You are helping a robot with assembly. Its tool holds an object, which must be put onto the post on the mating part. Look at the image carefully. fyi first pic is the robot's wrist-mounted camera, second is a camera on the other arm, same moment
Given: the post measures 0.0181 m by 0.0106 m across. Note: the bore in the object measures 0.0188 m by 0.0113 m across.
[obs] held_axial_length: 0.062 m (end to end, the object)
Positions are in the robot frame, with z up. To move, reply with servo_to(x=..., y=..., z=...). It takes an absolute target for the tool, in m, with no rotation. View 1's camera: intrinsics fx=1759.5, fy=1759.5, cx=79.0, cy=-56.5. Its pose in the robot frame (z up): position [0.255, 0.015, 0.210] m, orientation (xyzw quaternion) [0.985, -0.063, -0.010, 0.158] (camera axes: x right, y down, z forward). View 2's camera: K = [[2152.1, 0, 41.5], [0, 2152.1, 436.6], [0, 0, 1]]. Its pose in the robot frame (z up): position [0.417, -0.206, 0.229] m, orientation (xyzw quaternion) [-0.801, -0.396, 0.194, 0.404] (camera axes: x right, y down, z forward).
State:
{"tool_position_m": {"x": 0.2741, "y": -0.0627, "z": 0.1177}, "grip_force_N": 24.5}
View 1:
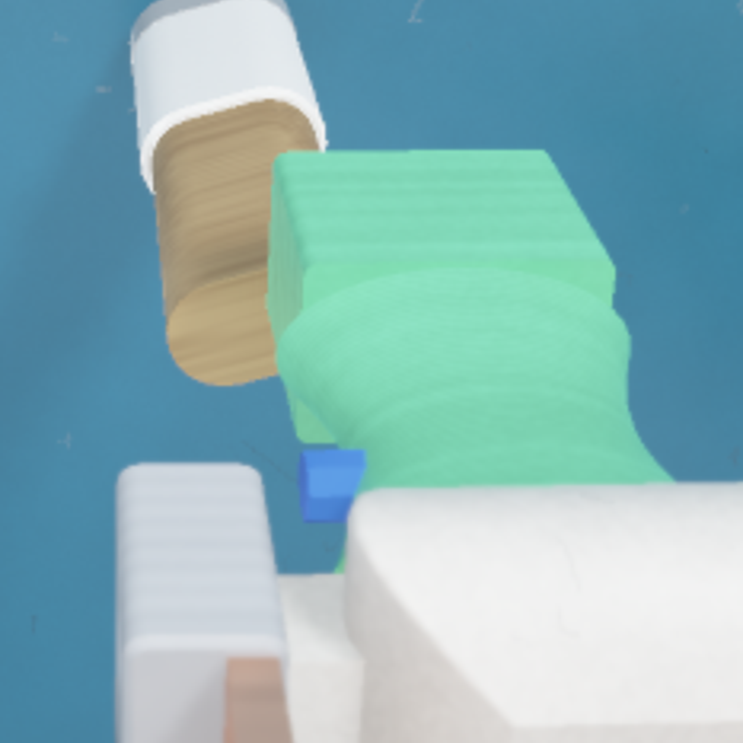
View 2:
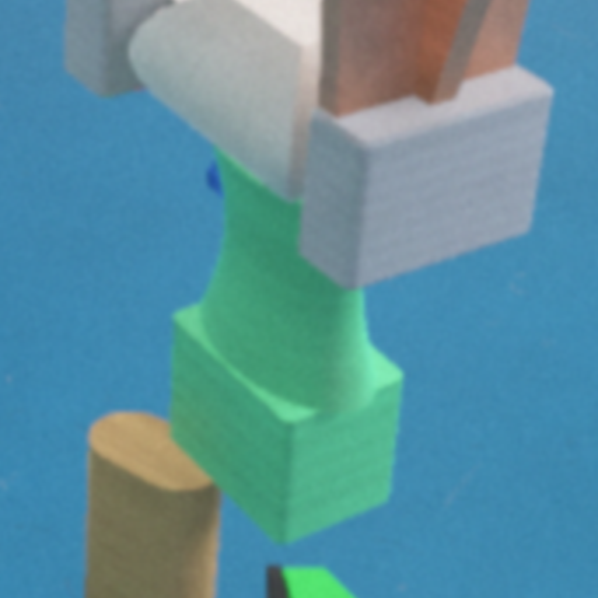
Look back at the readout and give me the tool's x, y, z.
{"x": 0.2741, "y": -0.0627, "z": 0.1177}
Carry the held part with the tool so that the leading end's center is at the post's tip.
servo_to(x=0.2614, y=-0.0708, z=0.1164)
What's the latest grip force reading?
24.5 N
